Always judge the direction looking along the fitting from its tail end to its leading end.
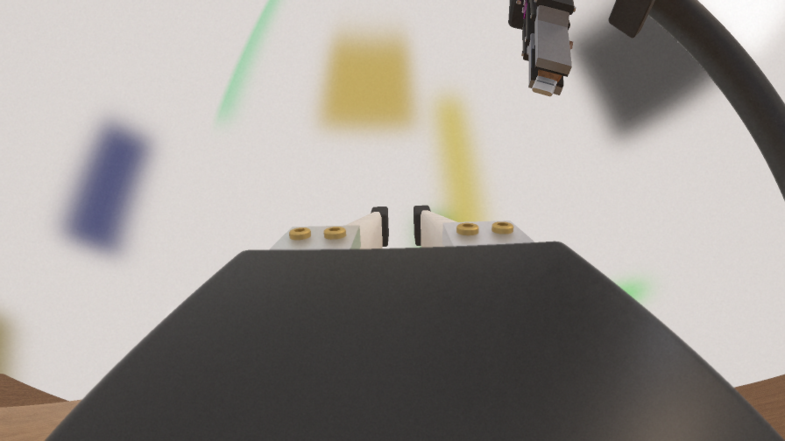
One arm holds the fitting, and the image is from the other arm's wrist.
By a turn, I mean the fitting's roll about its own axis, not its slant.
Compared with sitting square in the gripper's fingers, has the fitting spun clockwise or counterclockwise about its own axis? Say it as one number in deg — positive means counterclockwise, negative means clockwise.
-11
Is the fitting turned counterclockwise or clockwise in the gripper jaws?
Clockwise
